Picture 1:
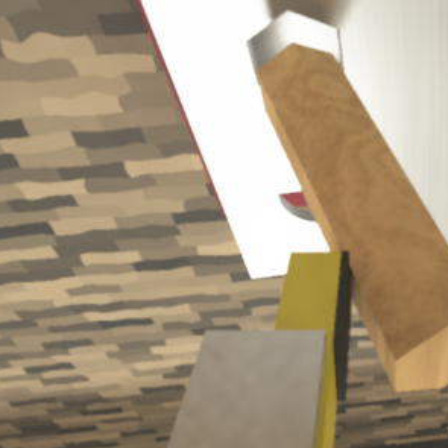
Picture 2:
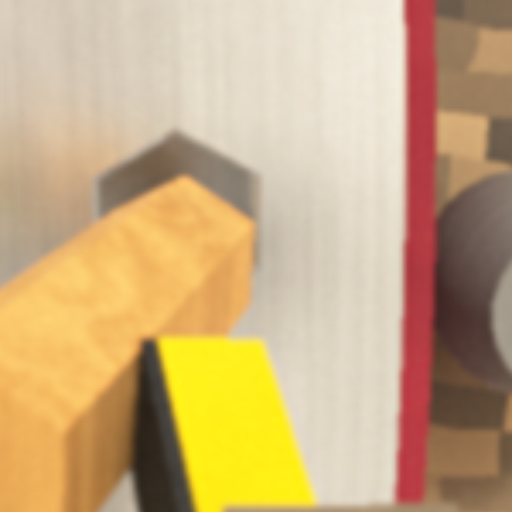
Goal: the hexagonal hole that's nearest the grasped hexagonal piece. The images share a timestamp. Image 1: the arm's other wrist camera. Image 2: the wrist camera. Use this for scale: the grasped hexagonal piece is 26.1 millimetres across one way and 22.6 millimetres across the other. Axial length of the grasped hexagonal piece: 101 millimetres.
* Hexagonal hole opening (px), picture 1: [296, 58]
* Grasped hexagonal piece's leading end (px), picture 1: [297, 81]
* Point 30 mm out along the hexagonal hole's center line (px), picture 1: [301, 125]
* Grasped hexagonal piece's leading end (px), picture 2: [181, 257]
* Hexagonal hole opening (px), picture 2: [177, 224]
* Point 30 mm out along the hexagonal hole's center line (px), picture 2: [187, 257]
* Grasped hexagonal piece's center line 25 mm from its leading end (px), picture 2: [143, 293]
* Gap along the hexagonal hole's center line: 14.7 mm
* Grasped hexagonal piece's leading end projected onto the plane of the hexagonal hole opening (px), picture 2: [177, 240]
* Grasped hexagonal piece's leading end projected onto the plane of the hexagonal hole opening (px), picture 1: [295, 50]
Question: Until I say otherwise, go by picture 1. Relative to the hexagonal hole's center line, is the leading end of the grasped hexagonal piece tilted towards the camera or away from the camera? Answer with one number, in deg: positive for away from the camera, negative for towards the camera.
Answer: 3
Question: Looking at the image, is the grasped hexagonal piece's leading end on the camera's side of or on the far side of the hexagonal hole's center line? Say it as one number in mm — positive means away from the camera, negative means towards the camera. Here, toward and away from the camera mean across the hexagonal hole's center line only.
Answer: -2.8
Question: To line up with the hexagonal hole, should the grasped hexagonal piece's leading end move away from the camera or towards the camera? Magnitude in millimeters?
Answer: 2.8 mm away
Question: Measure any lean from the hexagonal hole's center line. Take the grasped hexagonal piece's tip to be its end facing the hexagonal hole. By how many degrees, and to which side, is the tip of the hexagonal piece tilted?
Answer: 15° to the left
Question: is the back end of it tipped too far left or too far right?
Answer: right
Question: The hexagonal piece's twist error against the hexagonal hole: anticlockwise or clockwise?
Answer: The twist error is clockwise.
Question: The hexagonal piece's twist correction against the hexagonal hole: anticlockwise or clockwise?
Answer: The twist correction is anticlockwise.
